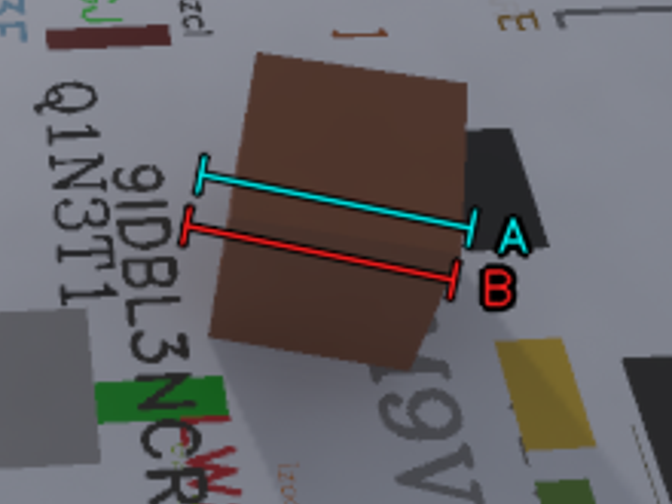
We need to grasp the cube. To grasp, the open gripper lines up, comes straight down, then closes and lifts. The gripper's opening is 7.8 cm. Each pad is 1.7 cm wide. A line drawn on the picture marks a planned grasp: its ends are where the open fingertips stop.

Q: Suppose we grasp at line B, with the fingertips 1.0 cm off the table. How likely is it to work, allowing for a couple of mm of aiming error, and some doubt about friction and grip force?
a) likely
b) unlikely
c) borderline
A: a
